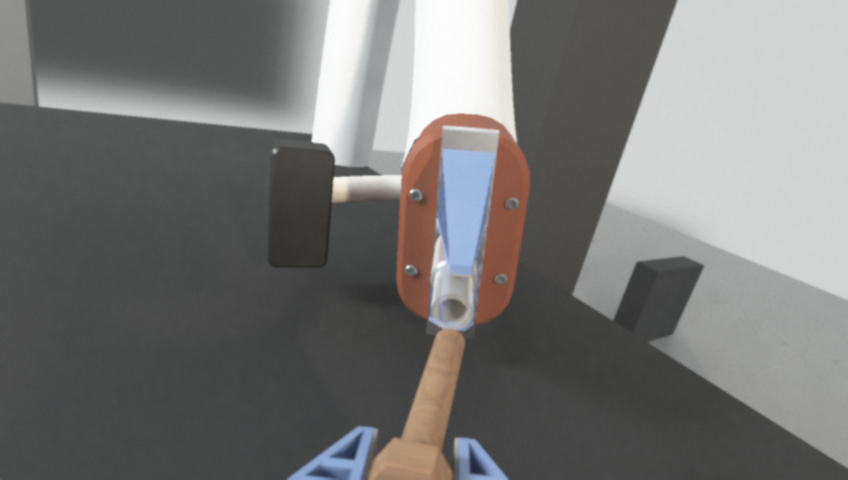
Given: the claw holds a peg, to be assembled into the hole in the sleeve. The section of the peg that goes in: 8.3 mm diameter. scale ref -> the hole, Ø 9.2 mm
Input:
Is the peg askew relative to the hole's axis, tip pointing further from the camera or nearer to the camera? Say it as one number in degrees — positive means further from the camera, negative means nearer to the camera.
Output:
3
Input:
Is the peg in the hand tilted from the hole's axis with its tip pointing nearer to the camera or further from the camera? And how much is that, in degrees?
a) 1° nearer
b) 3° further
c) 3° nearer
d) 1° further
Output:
b
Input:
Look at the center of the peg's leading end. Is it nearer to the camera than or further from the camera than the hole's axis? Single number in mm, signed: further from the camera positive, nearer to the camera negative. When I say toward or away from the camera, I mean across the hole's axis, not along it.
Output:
3.1
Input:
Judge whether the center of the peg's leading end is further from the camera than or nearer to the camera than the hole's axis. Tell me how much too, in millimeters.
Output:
3.1 mm further
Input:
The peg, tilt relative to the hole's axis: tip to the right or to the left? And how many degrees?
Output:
7° right
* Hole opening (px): (452, 312)
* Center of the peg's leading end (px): (450, 341)
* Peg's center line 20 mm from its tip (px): (437, 384)
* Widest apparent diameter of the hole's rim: 31 px
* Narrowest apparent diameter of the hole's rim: 26 px
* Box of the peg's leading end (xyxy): [435, 327, 464, 353]
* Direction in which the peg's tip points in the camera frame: [0.20, -0.32, 0.93]
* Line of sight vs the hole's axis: 31°
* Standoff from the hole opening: 10.2 mm
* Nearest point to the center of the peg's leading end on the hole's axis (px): (451, 331)
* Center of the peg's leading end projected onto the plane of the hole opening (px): (451, 321)
